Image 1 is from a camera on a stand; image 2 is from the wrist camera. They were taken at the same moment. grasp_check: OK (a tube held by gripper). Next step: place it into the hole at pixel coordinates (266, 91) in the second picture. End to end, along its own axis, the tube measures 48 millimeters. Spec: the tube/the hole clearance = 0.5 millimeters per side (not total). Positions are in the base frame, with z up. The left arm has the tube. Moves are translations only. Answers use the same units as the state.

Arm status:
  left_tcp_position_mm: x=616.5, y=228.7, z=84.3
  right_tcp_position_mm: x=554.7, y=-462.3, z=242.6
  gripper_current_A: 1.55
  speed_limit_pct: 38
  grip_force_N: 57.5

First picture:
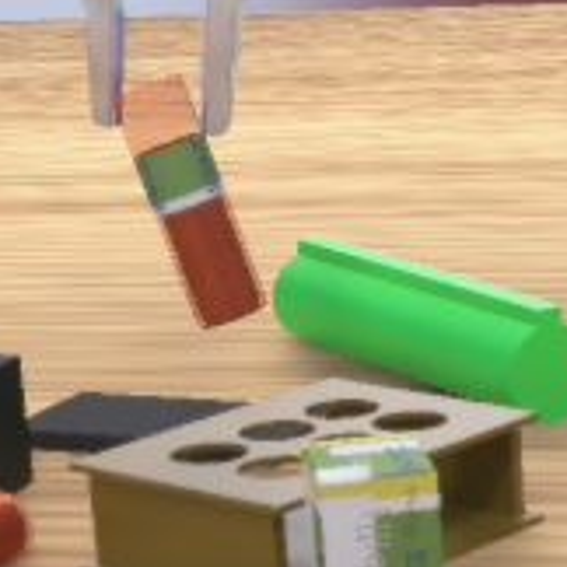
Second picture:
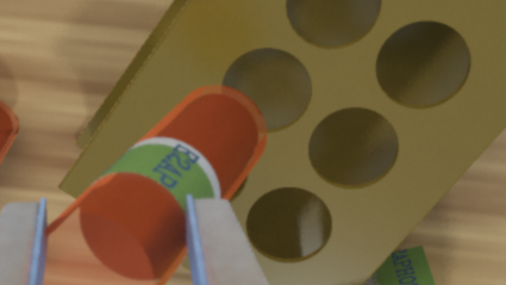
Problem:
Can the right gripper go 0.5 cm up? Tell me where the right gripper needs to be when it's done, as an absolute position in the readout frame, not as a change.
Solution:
x=554.7, y=-462.3, z=247.6
